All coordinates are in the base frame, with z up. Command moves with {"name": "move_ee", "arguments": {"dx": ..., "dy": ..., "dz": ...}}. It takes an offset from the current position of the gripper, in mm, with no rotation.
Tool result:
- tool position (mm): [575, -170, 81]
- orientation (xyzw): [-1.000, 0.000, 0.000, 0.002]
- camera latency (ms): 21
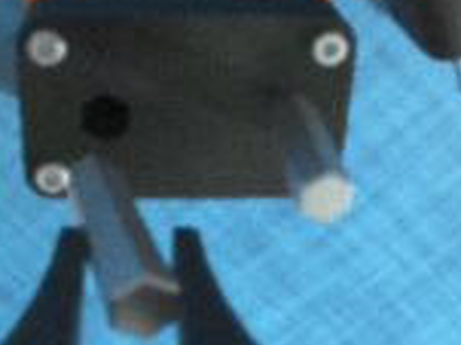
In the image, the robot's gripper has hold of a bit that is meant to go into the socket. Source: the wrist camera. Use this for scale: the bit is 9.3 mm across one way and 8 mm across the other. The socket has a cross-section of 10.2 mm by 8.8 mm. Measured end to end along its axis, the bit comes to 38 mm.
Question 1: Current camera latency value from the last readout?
21 ms

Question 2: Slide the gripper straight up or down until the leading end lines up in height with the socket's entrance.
{"name": "move_ee", "arguments": {"dx": 0, "dy": 0, "dz": -17}}
